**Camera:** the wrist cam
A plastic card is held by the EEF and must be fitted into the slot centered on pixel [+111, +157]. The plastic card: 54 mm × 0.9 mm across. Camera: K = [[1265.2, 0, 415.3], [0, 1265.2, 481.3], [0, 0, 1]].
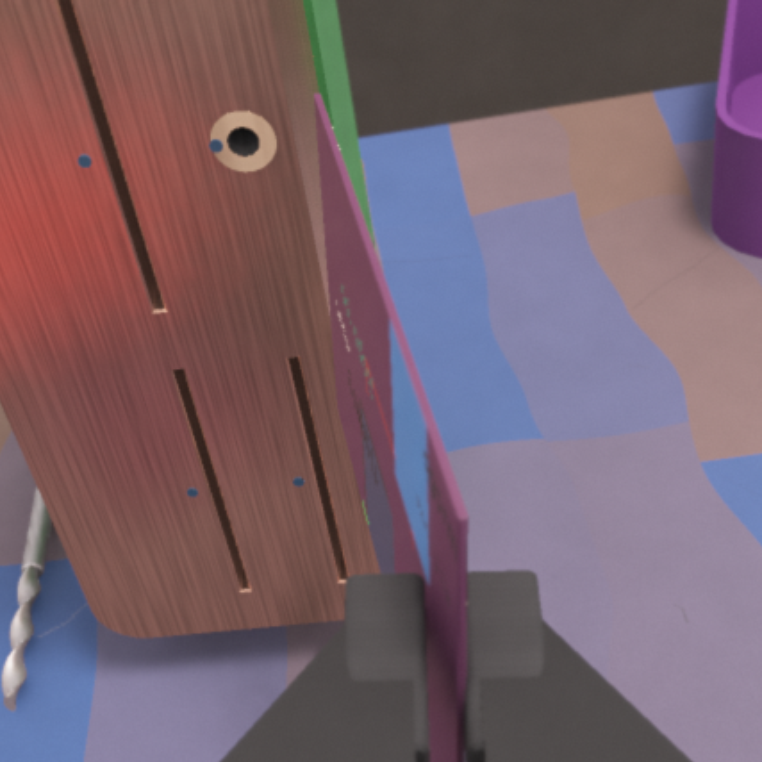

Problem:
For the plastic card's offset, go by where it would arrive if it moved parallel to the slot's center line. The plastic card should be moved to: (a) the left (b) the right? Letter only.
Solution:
a
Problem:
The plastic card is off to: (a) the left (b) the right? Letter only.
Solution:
b
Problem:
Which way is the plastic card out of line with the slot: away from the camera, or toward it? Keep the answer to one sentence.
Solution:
It is out of line away from the camera.
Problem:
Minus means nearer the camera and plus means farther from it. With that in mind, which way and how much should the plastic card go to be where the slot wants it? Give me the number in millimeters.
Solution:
-5.1 mm
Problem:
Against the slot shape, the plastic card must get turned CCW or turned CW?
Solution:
CCW
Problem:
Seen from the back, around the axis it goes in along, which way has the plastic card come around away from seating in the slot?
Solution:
Clockwise
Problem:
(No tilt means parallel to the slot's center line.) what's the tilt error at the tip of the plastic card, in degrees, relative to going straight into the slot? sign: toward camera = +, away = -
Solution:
-3.8°
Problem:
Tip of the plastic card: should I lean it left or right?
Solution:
Right.
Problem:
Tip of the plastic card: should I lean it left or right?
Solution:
Right.
